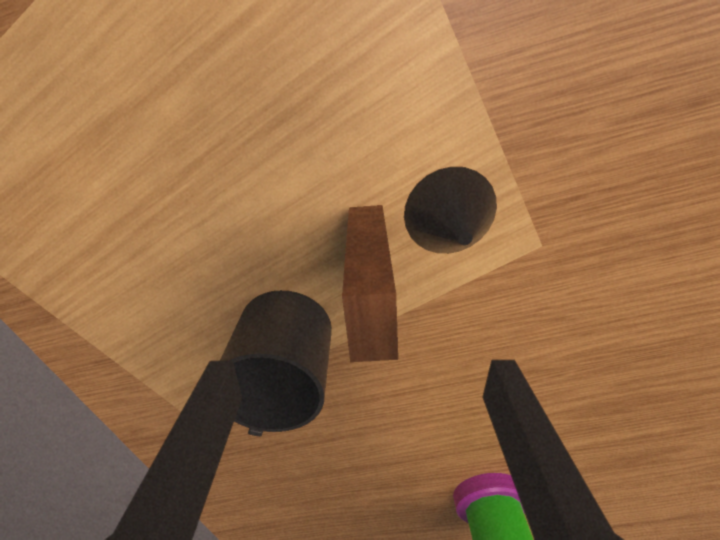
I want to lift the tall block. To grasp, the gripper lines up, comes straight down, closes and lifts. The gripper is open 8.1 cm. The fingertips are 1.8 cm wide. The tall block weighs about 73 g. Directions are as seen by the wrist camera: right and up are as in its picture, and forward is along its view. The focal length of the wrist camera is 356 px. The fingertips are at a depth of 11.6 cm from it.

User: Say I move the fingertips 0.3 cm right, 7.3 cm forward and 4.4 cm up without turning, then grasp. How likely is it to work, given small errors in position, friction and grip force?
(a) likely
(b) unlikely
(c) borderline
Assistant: c

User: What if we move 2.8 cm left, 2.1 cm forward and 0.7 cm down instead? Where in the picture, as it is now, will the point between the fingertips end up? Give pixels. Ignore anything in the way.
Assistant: (288, 382)

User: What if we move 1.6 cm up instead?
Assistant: (362, 330)

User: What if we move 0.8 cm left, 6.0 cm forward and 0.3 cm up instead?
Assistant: (344, 337)

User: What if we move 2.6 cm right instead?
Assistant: (440, 380)

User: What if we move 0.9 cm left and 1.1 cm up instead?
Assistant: (332, 345)

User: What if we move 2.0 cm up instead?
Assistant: (362, 319)

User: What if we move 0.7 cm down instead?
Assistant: (361, 402)
